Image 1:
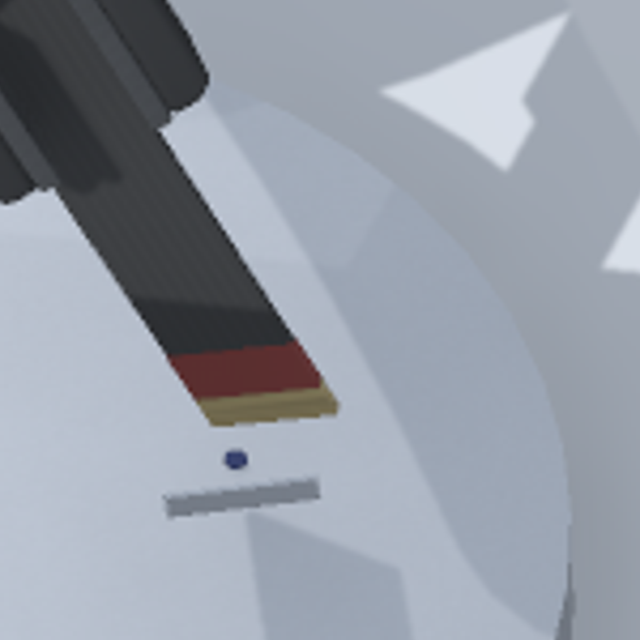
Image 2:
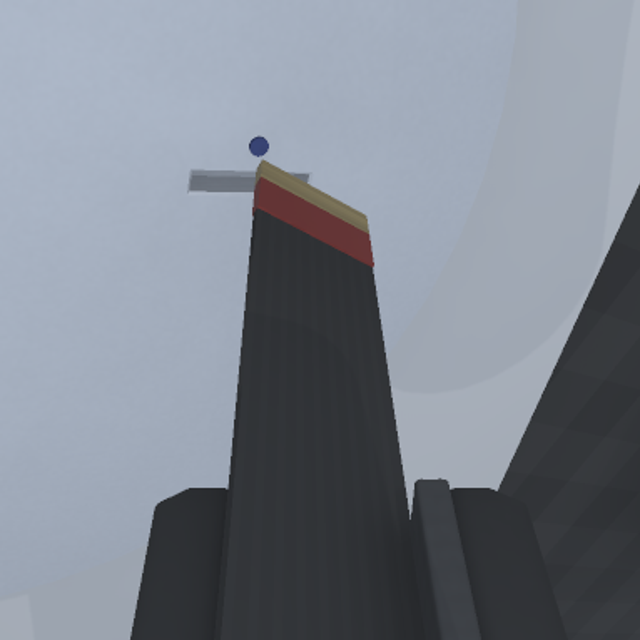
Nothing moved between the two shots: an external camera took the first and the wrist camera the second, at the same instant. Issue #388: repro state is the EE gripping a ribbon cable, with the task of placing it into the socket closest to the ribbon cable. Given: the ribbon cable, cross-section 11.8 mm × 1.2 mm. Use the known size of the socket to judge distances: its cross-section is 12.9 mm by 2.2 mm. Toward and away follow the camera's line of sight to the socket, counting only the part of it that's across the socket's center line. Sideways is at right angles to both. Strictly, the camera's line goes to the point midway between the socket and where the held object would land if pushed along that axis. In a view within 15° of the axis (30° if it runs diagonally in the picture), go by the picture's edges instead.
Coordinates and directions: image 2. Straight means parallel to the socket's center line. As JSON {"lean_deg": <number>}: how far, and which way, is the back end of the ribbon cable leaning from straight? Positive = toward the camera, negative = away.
{"lean_deg": 14}
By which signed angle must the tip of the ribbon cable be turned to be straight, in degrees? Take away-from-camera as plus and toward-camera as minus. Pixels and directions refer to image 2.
-14°
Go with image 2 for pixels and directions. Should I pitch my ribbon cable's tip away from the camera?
No.
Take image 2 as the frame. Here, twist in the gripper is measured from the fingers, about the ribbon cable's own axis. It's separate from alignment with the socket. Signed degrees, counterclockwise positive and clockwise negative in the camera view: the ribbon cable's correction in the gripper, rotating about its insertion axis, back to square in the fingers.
30°
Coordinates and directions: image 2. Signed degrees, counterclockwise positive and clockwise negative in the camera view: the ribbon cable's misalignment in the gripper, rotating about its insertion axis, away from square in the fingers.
-30°
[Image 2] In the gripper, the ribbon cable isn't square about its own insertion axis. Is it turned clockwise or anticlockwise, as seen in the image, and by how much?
clockwise, 30°
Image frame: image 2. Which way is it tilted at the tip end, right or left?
right
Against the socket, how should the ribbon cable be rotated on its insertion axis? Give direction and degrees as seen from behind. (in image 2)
Anticlockwise 19°
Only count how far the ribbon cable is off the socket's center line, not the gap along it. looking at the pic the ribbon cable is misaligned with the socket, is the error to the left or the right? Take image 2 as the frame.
to the right
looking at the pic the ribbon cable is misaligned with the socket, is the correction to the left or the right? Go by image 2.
to the left
